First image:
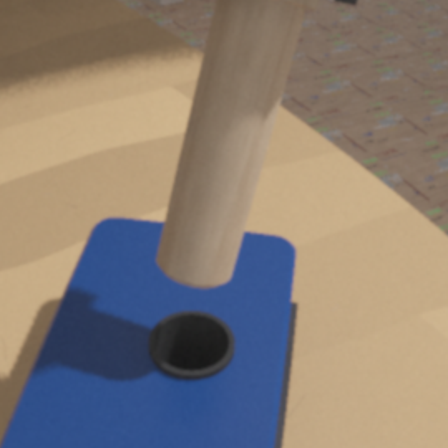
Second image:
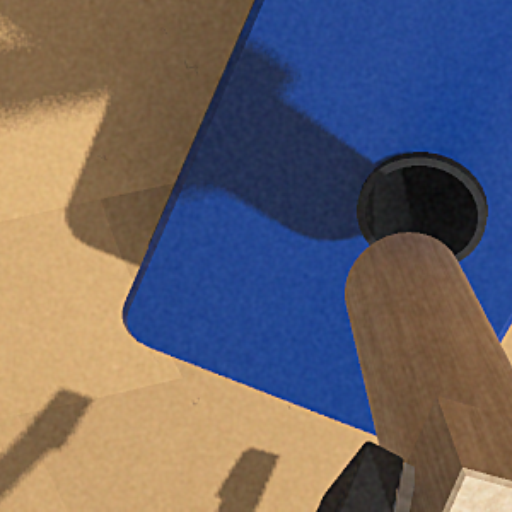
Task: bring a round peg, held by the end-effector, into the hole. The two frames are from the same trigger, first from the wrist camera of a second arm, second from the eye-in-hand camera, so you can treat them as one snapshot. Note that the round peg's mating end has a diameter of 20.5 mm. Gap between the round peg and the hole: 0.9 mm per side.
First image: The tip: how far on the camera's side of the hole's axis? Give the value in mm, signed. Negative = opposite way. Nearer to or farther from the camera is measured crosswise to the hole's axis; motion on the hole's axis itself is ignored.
-1.6
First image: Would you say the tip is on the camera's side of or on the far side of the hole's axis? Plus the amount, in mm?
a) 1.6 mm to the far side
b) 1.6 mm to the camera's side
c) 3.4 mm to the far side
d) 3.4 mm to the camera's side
a
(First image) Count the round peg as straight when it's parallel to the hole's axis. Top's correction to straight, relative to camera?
17° toward the camera.
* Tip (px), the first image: (192, 273)
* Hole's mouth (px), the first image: (191, 341)
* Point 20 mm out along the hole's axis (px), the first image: (192, 293)
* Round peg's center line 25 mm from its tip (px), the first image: (214, 186)
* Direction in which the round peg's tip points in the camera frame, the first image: [-0.21, 0.80, 0.56]
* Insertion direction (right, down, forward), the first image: [0.01, 0.62, 0.78]
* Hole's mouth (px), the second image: (421, 215)
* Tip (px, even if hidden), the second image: (403, 284)
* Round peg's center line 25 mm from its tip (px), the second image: (424, 342)
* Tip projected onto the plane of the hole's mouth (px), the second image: (423, 208)
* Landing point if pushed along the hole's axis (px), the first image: (191, 337)
